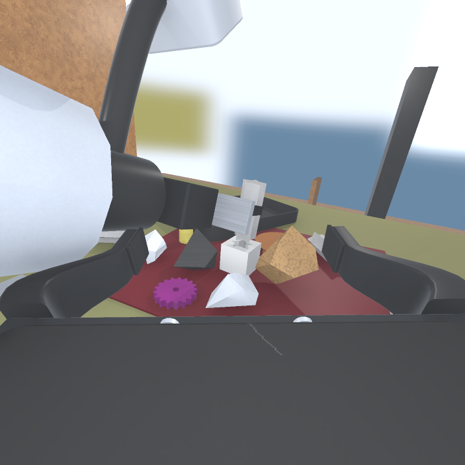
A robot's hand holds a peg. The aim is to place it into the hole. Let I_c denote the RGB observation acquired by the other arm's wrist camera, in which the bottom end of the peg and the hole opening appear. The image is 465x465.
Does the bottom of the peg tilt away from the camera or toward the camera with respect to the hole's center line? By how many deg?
Away, 1°

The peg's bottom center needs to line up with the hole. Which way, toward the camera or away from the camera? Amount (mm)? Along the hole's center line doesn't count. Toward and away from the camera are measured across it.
Can't tell exactly from this view: somewhere between 3 mm toward and 10 mm away. A closer look or another angle would help.

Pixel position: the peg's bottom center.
[244, 237]

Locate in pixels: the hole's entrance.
[241, 243]

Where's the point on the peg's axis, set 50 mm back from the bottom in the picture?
[251, 199]

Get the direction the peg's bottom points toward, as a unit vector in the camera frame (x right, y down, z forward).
[-0.14, 0.90, 0.41]

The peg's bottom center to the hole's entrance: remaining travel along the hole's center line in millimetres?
9 mm

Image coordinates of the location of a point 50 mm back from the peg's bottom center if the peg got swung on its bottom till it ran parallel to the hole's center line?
[248, 199]

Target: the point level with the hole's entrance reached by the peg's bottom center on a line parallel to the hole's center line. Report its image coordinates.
[243, 244]
